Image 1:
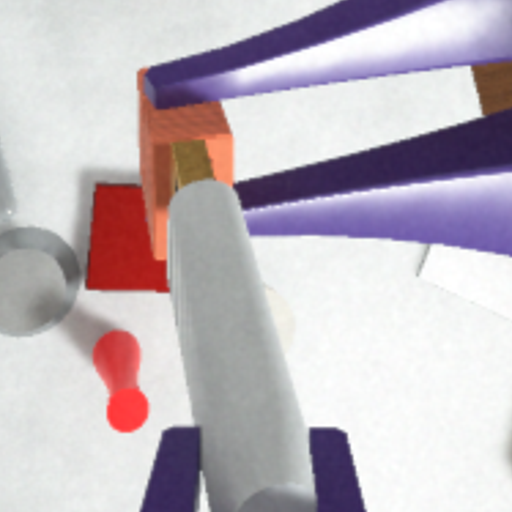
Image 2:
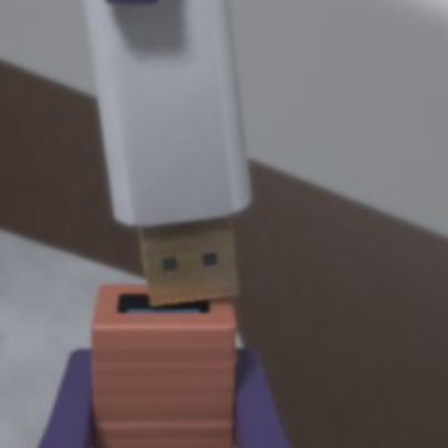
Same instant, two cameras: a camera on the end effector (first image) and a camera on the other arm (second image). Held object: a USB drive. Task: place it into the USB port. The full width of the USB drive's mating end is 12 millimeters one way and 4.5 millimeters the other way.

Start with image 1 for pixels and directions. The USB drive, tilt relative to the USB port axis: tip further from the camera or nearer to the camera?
nearer
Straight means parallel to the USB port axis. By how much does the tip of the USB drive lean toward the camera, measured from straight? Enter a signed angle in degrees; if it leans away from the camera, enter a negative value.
7°
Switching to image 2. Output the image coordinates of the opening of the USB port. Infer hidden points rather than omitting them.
(163, 303)
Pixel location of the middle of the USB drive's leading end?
(194, 292)
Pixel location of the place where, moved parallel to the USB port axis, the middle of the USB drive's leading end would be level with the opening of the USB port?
(194, 299)
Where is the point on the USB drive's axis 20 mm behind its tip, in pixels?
(176, 151)
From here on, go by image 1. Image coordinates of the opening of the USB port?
(193, 199)
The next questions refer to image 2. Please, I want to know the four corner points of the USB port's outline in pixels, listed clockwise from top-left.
(118, 293), (208, 293), (211, 312), (116, 313)
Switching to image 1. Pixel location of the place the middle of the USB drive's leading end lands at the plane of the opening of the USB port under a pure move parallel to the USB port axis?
(186, 173)
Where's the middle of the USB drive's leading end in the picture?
(187, 176)
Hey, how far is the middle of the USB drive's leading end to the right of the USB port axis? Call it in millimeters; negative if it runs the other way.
0.0
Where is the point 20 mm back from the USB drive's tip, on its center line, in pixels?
(212, 285)
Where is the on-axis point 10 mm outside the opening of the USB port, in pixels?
(204, 242)
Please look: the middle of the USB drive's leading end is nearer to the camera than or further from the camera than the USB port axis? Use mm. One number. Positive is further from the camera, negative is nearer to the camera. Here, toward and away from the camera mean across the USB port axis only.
-4.2
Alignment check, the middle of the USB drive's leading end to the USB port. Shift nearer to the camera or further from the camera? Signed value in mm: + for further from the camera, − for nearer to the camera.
4.2
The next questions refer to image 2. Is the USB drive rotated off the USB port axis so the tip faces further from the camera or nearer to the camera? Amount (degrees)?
1° further
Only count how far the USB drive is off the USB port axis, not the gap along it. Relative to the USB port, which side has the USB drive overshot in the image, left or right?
Right
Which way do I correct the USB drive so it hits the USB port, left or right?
left
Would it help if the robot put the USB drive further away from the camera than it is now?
No
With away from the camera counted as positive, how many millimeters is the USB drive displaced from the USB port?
1.0 mm
